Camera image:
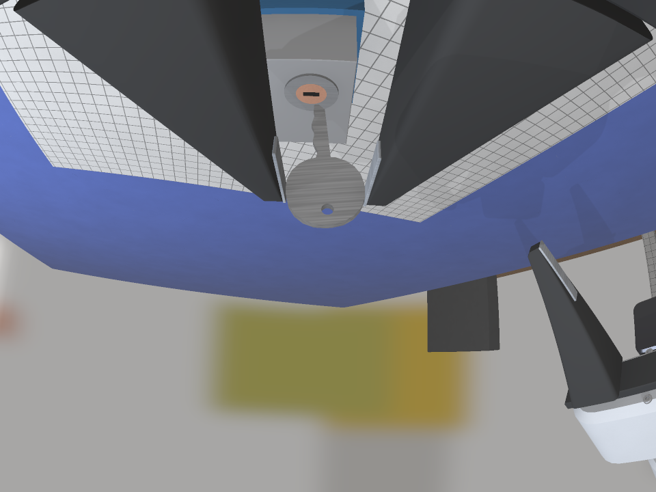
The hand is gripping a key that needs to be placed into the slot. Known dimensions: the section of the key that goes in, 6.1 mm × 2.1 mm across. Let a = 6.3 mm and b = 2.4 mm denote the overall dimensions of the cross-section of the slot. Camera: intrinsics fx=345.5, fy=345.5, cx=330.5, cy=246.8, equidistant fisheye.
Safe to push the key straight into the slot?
No. Swing the key's tail end 7 degrees left and 6 degrees farther from the camera, pivoting on its tip. Shift the key 2.4 mm left and 4.0 mm closer to the camera. Then guide it straight in.

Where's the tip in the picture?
[316, 106]

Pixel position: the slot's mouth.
[311, 94]

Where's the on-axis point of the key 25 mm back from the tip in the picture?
[321, 155]

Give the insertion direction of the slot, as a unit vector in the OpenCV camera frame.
[0.03, -0.96, 0.28]

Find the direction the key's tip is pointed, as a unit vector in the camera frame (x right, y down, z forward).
[-0.10, -0.92, 0.37]

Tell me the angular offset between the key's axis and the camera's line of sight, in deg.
45

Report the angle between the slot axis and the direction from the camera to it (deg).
48

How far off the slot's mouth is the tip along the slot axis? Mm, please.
2.9 mm

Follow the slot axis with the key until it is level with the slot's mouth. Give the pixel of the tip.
[316, 101]
